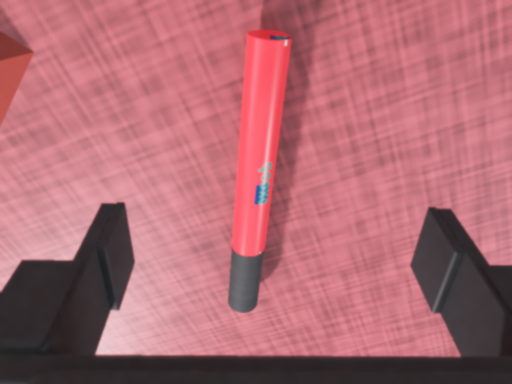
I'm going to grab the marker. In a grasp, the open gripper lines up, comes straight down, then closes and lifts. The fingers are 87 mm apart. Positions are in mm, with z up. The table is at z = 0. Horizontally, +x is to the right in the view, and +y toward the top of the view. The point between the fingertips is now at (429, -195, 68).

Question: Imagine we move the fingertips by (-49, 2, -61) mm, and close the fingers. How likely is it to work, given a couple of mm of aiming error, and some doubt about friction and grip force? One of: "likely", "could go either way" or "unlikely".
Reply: unlikely

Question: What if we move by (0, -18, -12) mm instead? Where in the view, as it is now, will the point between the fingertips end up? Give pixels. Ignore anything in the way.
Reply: (272, 252)

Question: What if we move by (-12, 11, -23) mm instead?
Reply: (235, 166)
